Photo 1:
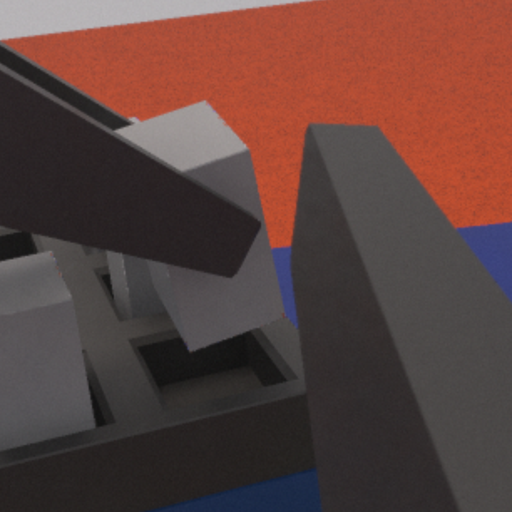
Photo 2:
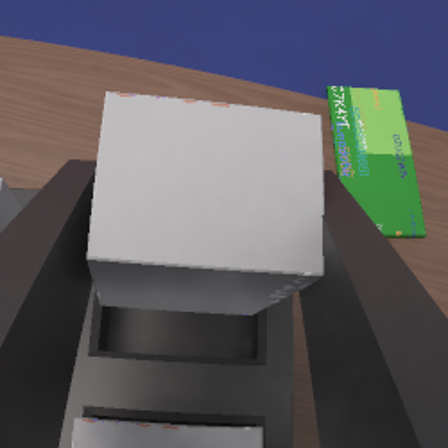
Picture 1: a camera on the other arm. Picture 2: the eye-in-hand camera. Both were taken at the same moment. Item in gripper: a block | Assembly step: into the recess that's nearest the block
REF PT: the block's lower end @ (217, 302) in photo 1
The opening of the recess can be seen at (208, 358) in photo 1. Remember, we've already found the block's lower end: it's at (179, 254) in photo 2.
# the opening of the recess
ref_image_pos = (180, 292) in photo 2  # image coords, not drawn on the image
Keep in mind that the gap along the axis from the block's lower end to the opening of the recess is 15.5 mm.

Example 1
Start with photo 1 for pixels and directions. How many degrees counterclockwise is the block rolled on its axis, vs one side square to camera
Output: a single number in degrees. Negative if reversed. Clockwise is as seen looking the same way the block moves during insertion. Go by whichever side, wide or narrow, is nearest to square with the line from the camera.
10.4
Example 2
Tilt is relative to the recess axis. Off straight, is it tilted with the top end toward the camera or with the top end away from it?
Top toward
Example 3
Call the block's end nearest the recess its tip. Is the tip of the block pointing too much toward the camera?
No
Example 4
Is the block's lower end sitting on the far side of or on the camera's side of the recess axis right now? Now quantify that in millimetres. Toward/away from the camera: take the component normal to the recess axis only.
Far side, 1.3 mm
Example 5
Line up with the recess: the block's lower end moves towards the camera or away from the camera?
Towards
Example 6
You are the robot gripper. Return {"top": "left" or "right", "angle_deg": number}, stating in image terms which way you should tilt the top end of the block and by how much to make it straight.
{"top": "right", "angle_deg": 5.6}
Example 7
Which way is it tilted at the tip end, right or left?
right
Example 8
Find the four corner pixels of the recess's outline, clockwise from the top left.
(136, 340), (243, 316), (289, 377), (169, 405)
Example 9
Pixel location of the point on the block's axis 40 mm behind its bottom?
(185, 173)
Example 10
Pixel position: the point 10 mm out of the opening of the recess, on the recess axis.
(204, 325)
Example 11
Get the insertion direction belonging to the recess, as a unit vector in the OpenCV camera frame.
[0.13, 0.92, 0.36]
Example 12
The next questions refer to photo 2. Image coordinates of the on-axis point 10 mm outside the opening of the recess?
(180, 280)
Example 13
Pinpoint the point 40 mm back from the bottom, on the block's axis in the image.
(204, 200)
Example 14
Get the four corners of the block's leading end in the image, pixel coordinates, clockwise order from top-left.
(110, 194), (253, 206), (251, 315), (100, 305)
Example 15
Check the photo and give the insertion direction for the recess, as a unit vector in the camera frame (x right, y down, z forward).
[-0.04, 0.42, 0.91]
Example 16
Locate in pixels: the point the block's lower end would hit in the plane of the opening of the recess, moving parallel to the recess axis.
(180, 275)
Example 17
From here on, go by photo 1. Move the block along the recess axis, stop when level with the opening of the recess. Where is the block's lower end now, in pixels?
(224, 353)
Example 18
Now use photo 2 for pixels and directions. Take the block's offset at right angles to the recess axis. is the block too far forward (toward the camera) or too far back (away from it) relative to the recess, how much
too far back, 4.5 mm
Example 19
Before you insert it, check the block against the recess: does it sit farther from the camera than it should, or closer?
Farther
